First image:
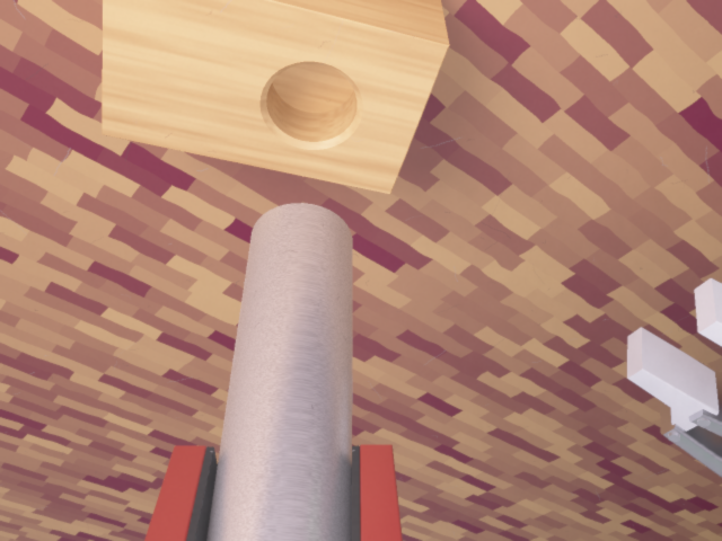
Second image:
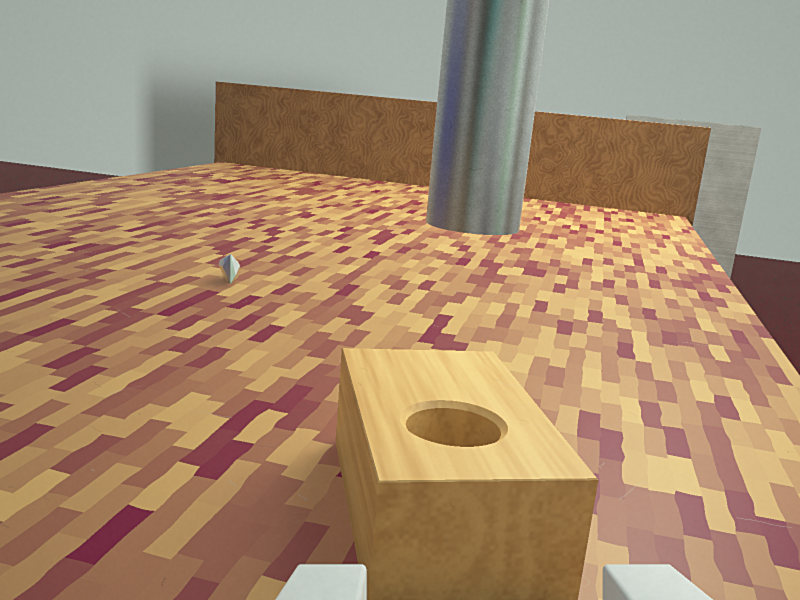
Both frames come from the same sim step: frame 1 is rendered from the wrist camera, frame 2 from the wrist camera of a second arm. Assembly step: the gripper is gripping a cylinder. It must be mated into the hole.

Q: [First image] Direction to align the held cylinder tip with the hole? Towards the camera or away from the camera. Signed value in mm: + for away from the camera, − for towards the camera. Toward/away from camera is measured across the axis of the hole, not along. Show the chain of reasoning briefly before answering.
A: The first image: tip at (302, 241), hole at (311, 108)
The second image: tip at (472, 225), hole at (453, 421)
Let g be the gap along the axis, d the offset away from the first image's camera, and s the offset to the right in the first image
s ≈ 0.0 mm
In the first image it looks 35.8 mm out along the axis: 0.55 g + 0.84 d = 35.8
In the second image it looks 57.7 mm out along the axis: 0.91 g - 0.17 d - 0.37 s = 57.7
Solving: g = 63.6 mm, d = 1.0 mm
So: -1.0

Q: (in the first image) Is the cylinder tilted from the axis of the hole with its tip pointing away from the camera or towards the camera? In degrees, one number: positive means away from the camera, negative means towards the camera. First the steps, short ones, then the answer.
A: Tip at (302, 241)
50 mm back along its center line: (290, 395)
If it were straight, that would be at (290, 395)
The difference has a component of 0.2 px towards the camera
At about 2.49 px/mm, that's 0.2 / 2.49 = 0.1 mm
Its rear end leans asin(0.1 / 50) = 0° that way
So: 0

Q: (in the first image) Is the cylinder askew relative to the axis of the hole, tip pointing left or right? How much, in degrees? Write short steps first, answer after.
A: Tip at (302, 241)
50 mm back along its center line: (290, 395)
If it were straight, that would be at (290, 395)
The difference has a component of 0.0 px left
At about 4.46 px/mm, that's 0.0 / 4.46 = 0.0 mm
Its rear end leans asin(0.0 / 50) = 0° that way
So: 0 degrees
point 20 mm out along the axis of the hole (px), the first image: (309, 143)
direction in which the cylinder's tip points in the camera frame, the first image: [-0.01, -0.72, 0.69]
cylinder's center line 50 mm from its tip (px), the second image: (492, 48)
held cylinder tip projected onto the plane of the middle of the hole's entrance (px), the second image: (450, 422)
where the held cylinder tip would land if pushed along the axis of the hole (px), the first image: (311, 111)
